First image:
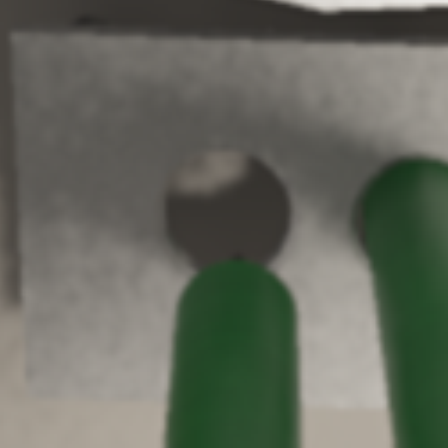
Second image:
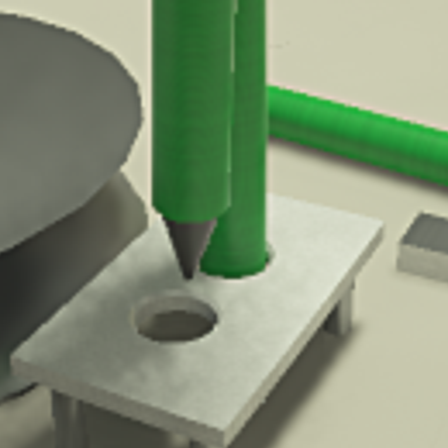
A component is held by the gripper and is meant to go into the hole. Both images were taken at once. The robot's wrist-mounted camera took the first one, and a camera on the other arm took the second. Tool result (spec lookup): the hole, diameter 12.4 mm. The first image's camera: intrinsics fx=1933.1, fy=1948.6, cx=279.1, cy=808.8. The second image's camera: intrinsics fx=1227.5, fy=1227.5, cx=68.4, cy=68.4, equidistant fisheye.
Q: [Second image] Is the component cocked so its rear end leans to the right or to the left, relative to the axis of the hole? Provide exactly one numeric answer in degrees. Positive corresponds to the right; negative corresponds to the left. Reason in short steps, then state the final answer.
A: Leading end at [188, 278]
30 mm back along its center line: [192, 97]
If it were straight, that would be at [182, 95]
The difference has a component of 9.3 px to the right
At about 7.38 px/mm, that's 9.3 / 7.38 = 1.3 mm
Its rear end leans asin(1.3 / 30) = 2° that way, so its leading end points to the left
Answer: +2
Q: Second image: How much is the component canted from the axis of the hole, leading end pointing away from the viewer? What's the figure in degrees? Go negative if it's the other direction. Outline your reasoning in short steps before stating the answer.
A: If it were straight, the component would be seen about 56° from end-on
It's seen about 54° from end-on
Its rear end leans 56 - 54 = 2° toward the viewer, so its leading end points away from the viewer
Answer: +2
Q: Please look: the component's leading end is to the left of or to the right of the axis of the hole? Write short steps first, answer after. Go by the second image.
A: Leading end at [188, 278], hole at [175, 315]
Gap along the axis ≈ 6.5 mm
Pushed straight in, it lands at [189, 314]
Its miss has a component of 13.5 px to the right
Scale that way ≈ 6.67 px/mm
Offset = 13.5 / 6.67 = 2.0 mm
Answer: right
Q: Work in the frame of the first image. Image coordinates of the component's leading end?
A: [238, 260]
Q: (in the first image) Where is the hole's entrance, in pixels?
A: [227, 219]
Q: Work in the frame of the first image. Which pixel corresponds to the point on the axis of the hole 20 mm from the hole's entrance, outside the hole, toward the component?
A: [224, 294]
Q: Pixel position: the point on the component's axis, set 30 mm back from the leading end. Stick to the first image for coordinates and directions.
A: [234, 405]
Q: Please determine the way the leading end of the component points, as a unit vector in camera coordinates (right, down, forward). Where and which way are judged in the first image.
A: [-0.01, -0.61, 0.79]
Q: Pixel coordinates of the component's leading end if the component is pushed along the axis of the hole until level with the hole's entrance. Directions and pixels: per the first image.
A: [239, 237]
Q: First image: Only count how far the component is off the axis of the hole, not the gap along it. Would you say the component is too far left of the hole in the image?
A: No
